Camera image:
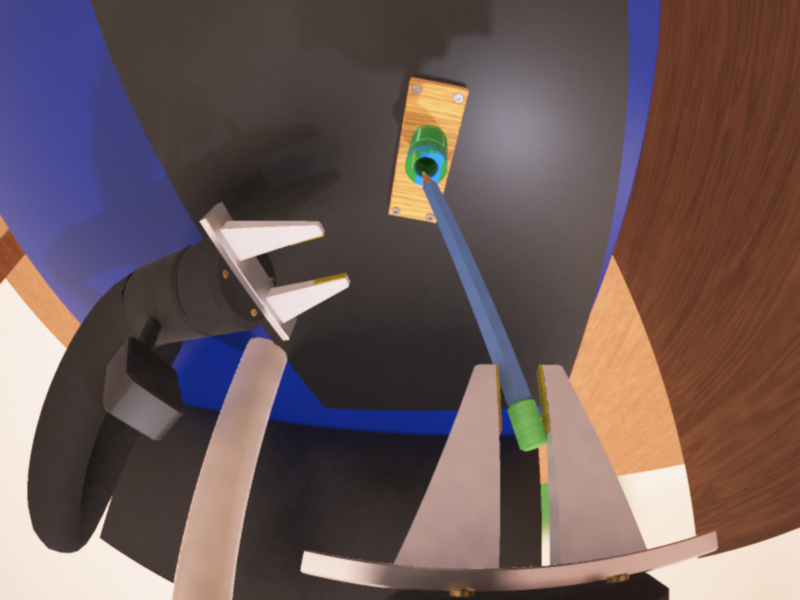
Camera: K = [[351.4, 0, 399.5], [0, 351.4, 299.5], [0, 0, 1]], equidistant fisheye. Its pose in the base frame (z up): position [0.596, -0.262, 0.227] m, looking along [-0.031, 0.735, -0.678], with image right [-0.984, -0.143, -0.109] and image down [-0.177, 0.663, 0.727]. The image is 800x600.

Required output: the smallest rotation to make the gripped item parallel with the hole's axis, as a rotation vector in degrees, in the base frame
[2, 17, 0]
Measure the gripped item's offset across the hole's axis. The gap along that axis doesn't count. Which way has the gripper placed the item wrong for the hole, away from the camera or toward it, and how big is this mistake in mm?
Toward the camera, 2.5 mm.
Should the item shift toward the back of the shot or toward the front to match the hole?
Toward the back
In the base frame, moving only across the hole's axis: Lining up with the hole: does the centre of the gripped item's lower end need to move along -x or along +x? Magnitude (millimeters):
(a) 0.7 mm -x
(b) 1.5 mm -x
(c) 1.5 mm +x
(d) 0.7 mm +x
b
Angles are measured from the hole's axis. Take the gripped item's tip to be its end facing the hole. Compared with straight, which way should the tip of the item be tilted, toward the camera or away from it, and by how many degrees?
Away from the camera, 3°
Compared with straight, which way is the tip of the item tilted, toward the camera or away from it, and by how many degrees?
Toward the camera, 3°
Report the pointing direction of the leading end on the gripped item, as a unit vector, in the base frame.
[0.30, -0.03, -0.95]
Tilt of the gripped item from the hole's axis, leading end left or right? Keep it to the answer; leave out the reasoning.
left
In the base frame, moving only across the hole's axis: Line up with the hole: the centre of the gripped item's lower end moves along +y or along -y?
+y
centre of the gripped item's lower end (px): [423, 172]
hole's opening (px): [426, 168]
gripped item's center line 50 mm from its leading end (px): [449, 228]
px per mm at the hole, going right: 1.7
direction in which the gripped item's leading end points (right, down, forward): [-0.18, -0.77, 0.62]
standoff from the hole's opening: 11.1 mm
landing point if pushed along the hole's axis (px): [424, 163]
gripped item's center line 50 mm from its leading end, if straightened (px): [416, 222]
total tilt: 17°
